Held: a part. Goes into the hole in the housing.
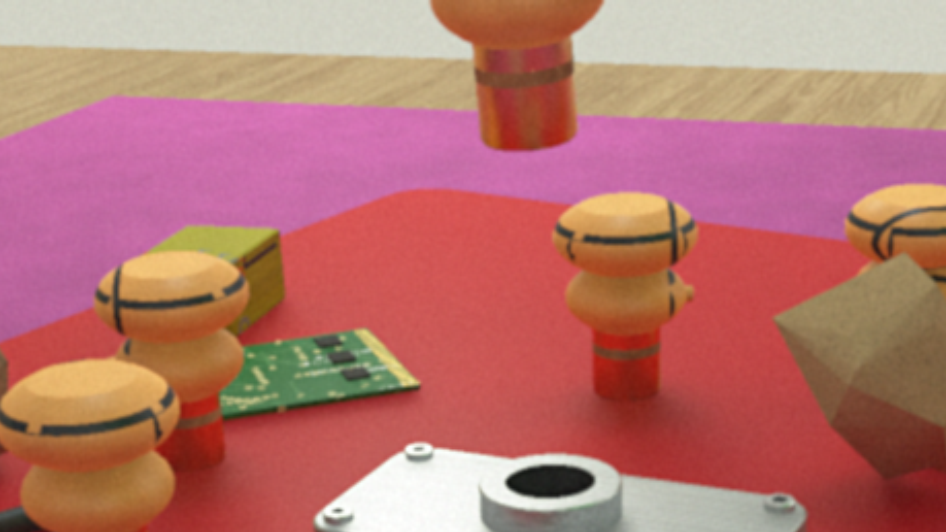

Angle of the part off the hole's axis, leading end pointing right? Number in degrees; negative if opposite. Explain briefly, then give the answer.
Leading end at (529,137)
20 mm back along its center line: (520,18)
If it were straight, that would be at (525,16)
The difference has a component of 5.0 px left
At about 6.07 px/mm, that's 5.0 / 6.07 = 0.8 mm
Its rear end leans asin(0.8 / 20) = 2° that way, so its leading end points right
=> 2
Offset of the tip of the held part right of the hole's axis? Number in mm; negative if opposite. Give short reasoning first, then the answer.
Leading end at (529,137), hole at (550,481)
Gap along the axis ≈ 63.5 mm
Pushed straight in, it lands at (540,483)
Its miss has a component of 9.4 px left
Scale that way ≈ 5.43 px/mm
Offset = 9.4 / 5.43 = 1.7 mm
=> -1.7
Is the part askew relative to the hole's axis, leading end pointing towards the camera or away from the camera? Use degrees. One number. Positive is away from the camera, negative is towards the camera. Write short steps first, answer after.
Leading end at (529,137)
20 mm back along its center line: (520,18)
If it were straight, that would be at (525,16)
The difference has a component of 1.3 px towards the camera
At about 1.02 px/mm, that's 1.3 / 1.02 = 1.3 mm
Its rear end leans asin(1.3 / 20) = 4° that way, so its leading end points away from the camera
=> 4
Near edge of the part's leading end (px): (529,151)
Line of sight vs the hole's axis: 67 degrees
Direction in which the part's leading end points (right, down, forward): [0.09, 0.86, 0.49]
